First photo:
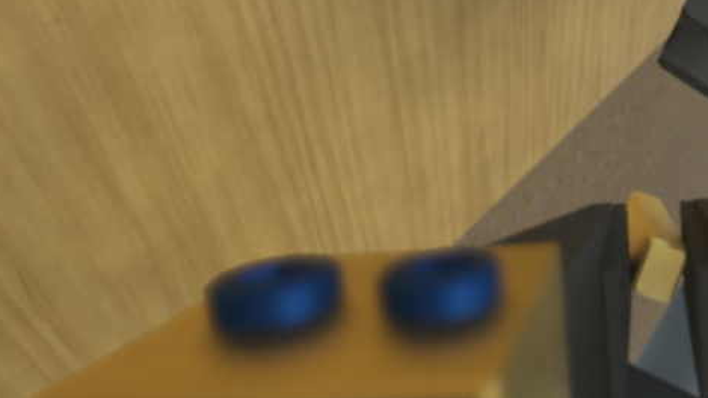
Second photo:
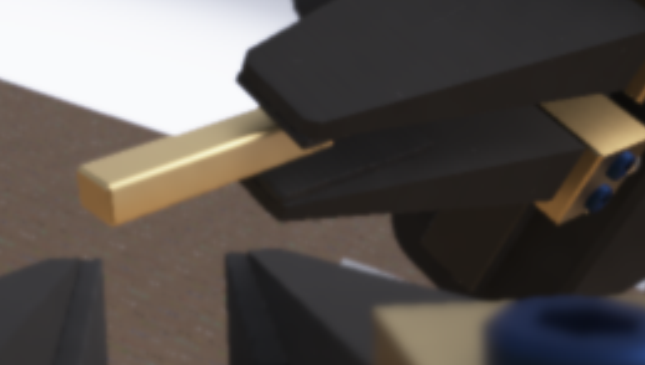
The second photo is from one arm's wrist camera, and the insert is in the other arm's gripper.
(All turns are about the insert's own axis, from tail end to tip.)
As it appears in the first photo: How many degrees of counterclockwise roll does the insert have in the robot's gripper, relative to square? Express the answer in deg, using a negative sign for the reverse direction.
-23
